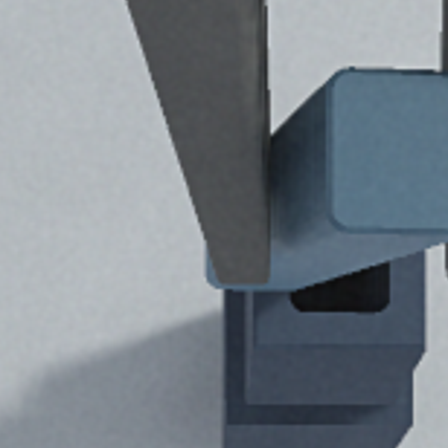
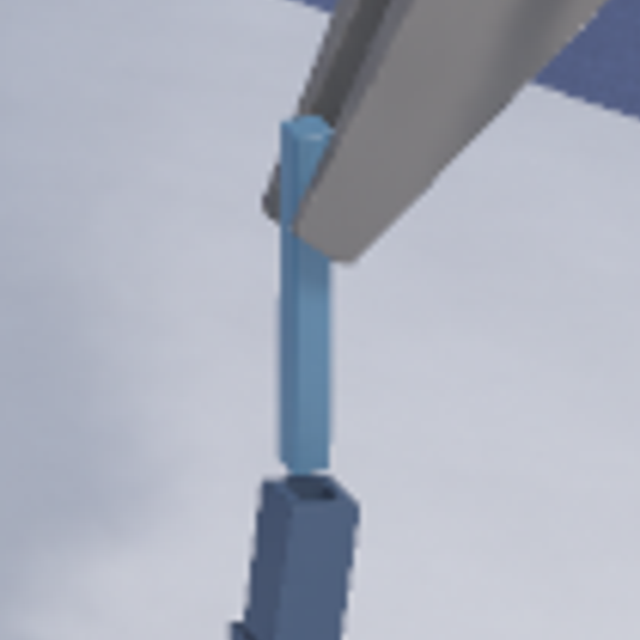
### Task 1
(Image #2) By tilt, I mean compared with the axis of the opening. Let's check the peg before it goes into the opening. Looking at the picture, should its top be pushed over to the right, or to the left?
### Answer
Right

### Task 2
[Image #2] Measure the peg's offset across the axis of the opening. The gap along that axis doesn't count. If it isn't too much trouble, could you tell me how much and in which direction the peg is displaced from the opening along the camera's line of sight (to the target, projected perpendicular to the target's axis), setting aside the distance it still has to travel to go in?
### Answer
7.2 mm away from the camera

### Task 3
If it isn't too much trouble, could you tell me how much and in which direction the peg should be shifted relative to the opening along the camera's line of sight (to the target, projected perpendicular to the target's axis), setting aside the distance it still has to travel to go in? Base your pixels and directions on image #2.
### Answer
7.2 mm toward the camera

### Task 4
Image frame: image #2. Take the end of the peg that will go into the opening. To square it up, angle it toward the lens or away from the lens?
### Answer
Toward the lens

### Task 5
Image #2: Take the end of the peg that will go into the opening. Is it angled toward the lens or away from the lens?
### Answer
Away from the lens

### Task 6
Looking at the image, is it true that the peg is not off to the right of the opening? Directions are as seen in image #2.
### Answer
Yes

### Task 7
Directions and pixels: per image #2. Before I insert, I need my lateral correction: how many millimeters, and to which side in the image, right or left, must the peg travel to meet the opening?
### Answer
2.1 mm, right

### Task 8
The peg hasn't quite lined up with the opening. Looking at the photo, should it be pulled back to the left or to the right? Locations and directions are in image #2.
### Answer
It should be pulled back to the right.
